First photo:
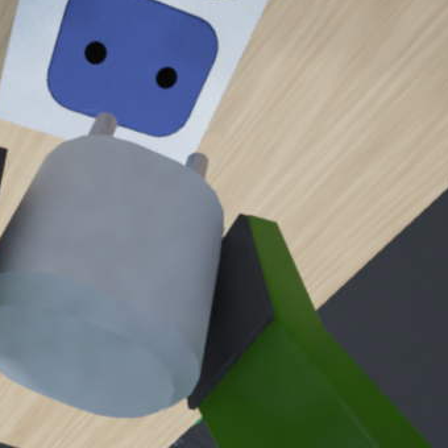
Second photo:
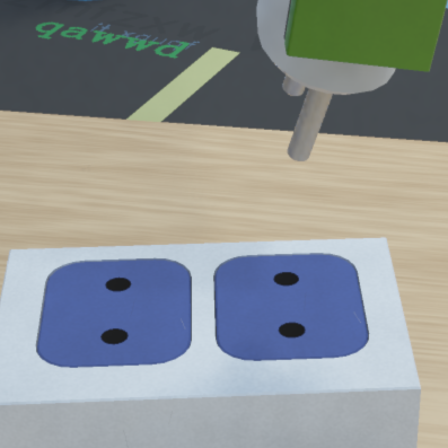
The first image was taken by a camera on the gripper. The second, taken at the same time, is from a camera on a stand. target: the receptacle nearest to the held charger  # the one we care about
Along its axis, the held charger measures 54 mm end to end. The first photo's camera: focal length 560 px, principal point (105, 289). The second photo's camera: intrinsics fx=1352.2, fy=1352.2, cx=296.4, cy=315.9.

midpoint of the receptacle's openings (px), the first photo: (131, 65)
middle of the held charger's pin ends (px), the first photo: (152, 141)
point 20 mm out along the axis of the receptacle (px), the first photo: (140, 94)
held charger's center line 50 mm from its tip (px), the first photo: (80, 344)
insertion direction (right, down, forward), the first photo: [-0.06, -0.63, 0.78]
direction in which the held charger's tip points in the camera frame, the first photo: [0.25, -0.72, 0.65]
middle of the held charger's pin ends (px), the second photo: (294, 122)
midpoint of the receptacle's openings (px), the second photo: (289, 303)
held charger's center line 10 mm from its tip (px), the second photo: (308, 82)
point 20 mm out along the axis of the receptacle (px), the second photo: (289, 222)
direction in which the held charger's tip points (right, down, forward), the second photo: [-0.26, 0.64, 0.72]
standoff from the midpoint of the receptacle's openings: 42 mm
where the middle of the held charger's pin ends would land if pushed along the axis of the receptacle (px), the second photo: (294, 302)
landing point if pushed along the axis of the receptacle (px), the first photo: (132, 70)
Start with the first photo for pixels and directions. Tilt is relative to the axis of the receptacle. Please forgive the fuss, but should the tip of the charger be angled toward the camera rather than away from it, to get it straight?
No
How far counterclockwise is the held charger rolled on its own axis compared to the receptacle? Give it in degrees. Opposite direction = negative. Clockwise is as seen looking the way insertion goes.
1
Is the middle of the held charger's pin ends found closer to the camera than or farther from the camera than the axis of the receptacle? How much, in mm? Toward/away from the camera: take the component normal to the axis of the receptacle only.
farther, 1 mm
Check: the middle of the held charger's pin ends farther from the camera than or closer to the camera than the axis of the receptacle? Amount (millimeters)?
farther, 1 mm
